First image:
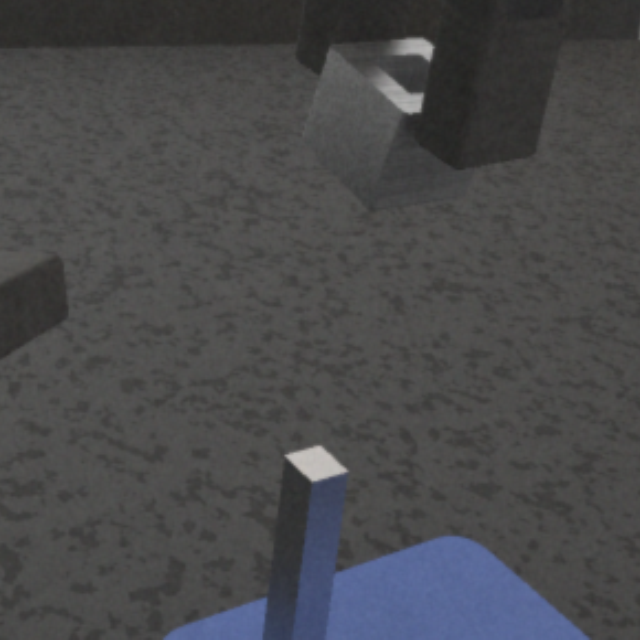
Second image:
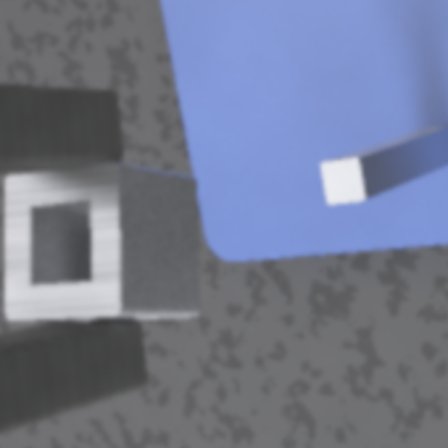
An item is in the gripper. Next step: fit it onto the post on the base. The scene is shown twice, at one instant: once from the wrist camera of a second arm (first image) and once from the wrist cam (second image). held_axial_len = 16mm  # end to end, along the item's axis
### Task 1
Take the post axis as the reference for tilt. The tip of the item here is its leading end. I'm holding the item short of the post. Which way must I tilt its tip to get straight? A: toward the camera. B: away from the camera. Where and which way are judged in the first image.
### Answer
A
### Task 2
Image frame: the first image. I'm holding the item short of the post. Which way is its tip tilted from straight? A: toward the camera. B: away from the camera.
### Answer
B
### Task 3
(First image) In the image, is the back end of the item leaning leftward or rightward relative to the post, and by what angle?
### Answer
Rightward, 10°
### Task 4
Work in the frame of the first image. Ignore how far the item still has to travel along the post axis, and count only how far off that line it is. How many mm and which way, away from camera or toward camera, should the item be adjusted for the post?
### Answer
3.9 mm toward the camera.
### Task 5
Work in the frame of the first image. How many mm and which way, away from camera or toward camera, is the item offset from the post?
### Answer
3.9 mm away from the camera.
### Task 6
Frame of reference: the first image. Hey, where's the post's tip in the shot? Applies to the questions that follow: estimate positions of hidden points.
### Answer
(316, 463)
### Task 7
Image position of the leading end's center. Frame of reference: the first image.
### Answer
(381, 167)
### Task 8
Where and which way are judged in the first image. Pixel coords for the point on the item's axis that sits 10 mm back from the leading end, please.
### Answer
(402, 108)
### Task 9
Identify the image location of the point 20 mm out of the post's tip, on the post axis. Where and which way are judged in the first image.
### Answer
(332, 337)
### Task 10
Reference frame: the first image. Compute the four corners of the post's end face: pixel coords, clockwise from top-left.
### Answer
(284, 455), (320, 445), (348, 471), (312, 482)
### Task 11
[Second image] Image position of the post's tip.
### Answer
(342, 181)
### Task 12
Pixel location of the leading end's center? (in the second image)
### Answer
(143, 250)
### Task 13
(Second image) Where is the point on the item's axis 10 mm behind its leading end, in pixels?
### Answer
(92, 245)
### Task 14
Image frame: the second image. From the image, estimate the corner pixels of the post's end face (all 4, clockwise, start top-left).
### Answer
(320, 163), (358, 157), (365, 200), (327, 204)
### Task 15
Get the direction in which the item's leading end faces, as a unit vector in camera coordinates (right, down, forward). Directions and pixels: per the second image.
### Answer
[0.55, 0.06, 0.83]
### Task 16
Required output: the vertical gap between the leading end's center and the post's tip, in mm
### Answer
44.9
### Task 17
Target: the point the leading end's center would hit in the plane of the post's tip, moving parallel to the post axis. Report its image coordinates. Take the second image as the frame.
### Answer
(313, 187)
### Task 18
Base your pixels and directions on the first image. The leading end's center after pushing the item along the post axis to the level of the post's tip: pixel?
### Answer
(342, 453)
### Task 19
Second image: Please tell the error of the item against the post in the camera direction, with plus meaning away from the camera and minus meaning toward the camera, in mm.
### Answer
+5.3 mm
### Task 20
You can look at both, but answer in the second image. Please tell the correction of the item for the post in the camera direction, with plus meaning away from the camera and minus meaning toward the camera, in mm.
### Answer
-5.3 mm
